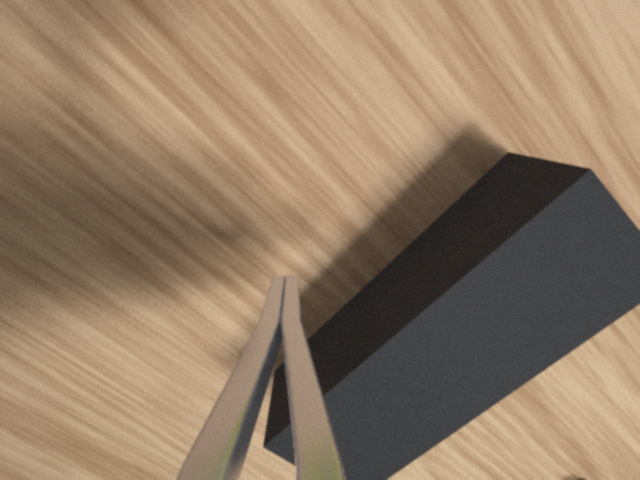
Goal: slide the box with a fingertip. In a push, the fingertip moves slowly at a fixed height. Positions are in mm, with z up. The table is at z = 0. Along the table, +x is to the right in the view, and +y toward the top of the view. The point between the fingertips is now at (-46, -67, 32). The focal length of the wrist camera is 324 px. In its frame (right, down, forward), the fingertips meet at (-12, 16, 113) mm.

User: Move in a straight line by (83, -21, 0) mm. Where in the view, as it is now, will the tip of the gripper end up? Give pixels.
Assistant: (511, 333)

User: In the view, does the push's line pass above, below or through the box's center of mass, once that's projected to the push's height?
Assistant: Above it

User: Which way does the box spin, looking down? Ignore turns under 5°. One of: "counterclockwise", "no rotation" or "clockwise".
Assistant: clockwise
